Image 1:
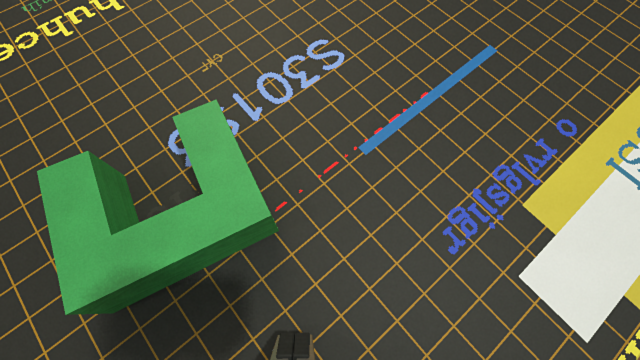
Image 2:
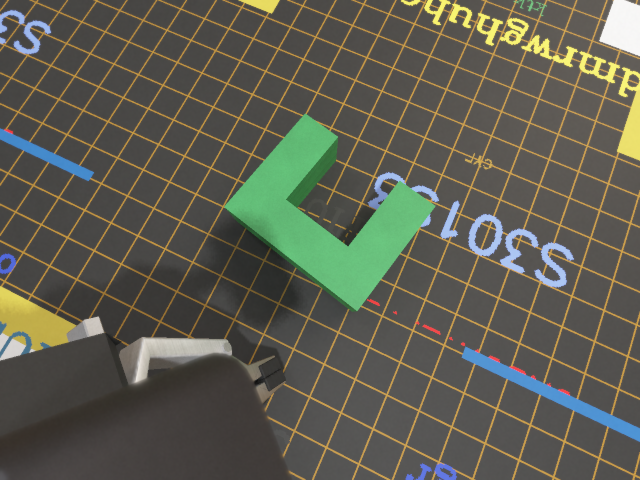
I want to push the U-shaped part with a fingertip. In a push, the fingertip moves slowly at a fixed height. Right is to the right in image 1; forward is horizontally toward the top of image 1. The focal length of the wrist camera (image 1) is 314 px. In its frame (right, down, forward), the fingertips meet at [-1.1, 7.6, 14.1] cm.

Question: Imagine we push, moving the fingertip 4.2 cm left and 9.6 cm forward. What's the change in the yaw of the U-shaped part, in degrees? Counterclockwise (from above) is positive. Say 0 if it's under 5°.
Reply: 46
